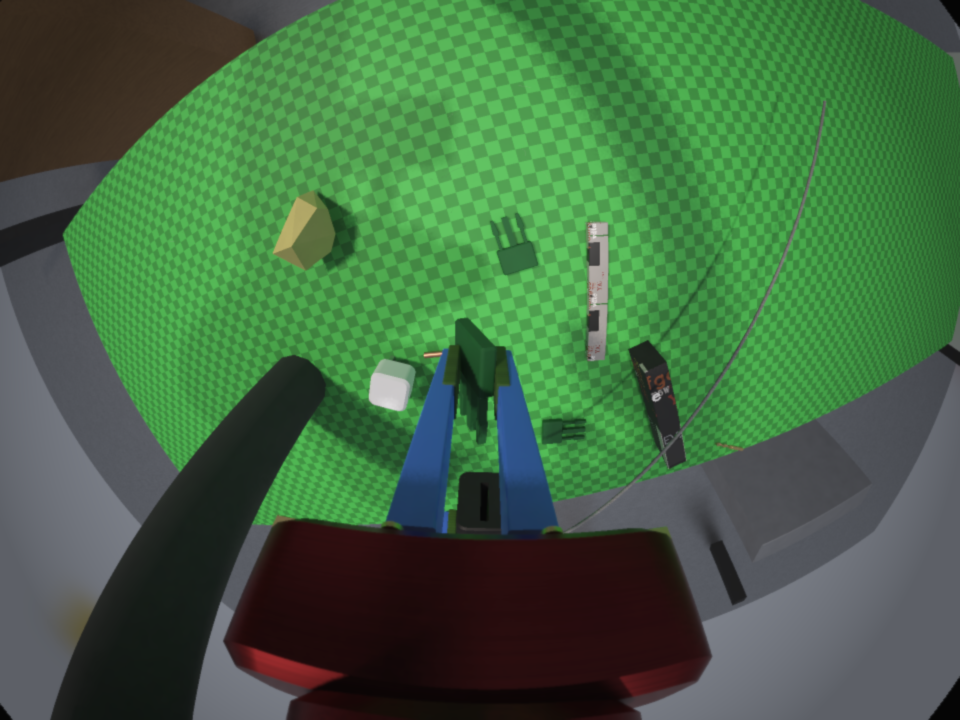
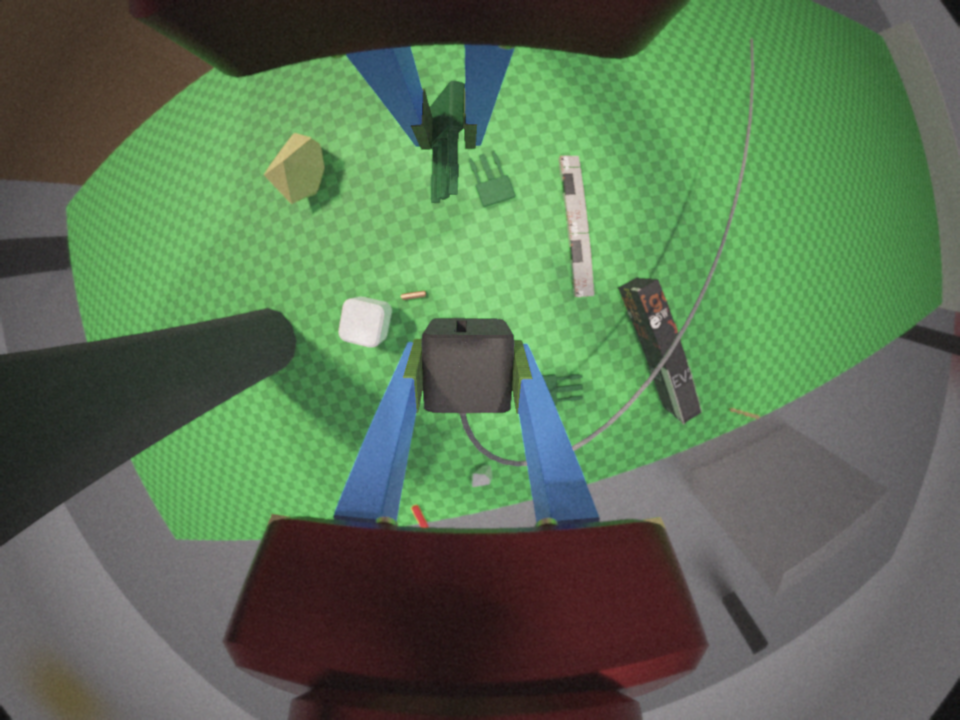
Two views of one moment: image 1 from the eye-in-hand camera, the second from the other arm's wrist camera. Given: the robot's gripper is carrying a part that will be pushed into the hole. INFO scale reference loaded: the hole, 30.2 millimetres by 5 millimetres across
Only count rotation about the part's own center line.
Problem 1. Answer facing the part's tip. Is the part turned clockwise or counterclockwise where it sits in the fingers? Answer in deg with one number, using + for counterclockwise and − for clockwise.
-22
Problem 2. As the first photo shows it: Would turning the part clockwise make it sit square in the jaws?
yes
